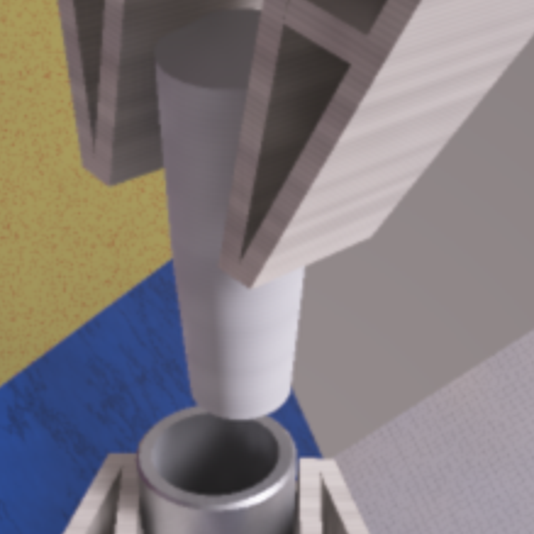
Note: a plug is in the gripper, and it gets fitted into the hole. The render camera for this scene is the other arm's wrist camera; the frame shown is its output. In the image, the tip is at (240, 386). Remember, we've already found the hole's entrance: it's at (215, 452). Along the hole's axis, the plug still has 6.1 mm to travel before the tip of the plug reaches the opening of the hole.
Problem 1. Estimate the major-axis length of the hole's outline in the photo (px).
127 px
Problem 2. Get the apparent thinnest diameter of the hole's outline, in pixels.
83 px
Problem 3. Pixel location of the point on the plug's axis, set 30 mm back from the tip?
(237, 119)
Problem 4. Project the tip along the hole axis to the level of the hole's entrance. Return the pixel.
(240, 430)
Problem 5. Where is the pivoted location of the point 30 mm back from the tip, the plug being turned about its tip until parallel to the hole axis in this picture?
(238, 112)
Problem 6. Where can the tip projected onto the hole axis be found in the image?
(214, 408)
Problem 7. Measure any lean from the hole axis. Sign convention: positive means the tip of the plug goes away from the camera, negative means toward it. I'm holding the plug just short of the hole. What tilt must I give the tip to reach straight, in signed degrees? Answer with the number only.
-2
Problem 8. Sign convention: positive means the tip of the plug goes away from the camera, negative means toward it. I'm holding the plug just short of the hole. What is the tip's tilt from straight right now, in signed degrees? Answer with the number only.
2
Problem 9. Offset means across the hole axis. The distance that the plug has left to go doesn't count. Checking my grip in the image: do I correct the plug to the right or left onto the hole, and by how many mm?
Left, 3 mm
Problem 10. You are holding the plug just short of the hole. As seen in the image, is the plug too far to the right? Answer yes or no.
Yes
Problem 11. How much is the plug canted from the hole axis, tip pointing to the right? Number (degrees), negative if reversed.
0
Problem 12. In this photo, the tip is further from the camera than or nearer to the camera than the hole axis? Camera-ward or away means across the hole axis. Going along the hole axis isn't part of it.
Further
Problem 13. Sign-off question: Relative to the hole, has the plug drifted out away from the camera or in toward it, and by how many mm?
Out away from the camera, 4 mm
